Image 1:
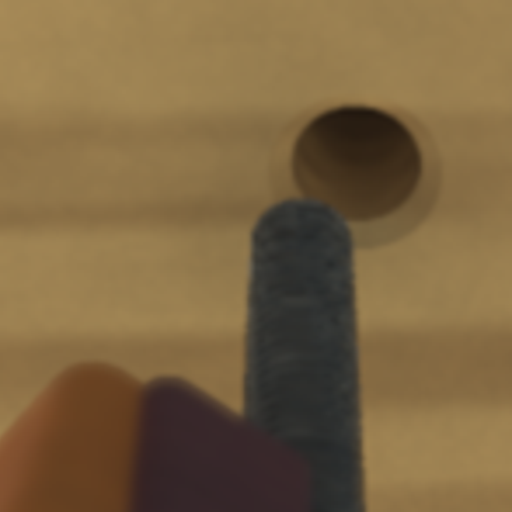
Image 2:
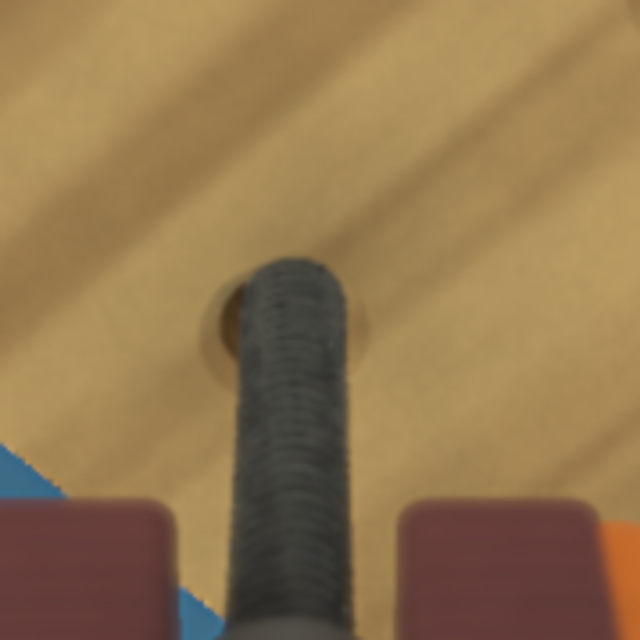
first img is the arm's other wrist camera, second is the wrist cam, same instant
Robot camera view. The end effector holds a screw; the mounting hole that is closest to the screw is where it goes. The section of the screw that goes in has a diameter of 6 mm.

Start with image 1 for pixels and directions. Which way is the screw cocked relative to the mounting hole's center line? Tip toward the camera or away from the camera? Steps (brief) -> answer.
If it were straight, the screw would be seen about 28° from end-on
It's seen about 31° from end-on
Its rear end leans 31 - 28 = 3° away from the camera, so its tip points toward the camera
Answer: toward

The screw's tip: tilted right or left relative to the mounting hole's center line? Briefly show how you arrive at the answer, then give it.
Tip at (301, 239)
20 mm back along its center line: (301, 446)
If it were straight, that would be at (279, 431)
The difference has a component of 24.1 px right
At about 20.46 px/mm, that's 24.1 / 20.46 = 1.2 mm
Its rear end leans asin(1.2 / 20) = 3° that way, so its tip points left
Answer: left

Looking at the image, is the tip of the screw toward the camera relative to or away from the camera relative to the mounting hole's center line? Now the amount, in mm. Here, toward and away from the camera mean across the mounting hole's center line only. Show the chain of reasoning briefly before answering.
Image 1: tip at (301, 239), mounting hole at (355, 173)
Image 2: tip at (294, 298), mounting hole at (284, 336)
Let g be the gap along the axis, d the offset away from image 1's camera, and s the offset to the right in image 1
s ≈ -2.7 mm
In image 1 it looks 4.0 mm out along the axis: 0.44 g + 0.9 d + 0.02 s = 4.0
In image 2 it looks -2.0 mm out along the axis: 0.55 g - 0.73 d + 0.42 s = -2.0
Solving: g = 2.7 mm, d = 3.2 mm
Answer: away, 3.2 mm

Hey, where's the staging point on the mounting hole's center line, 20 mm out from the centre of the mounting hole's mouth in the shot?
(342, 351)

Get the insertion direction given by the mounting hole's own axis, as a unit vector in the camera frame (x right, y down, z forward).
[0.07, -0.43, 0.90]

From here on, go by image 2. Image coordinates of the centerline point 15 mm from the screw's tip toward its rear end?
(291, 456)

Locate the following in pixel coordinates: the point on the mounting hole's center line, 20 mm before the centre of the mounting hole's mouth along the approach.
(308, 551)

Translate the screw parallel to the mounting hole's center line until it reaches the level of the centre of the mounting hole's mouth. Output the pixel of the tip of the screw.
(291, 274)

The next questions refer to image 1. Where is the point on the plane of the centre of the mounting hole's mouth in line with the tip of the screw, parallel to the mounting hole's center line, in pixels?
(303, 218)

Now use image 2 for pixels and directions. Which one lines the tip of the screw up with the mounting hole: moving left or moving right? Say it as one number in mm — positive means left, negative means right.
0.8

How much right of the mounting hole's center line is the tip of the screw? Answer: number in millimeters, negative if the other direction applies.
0.8
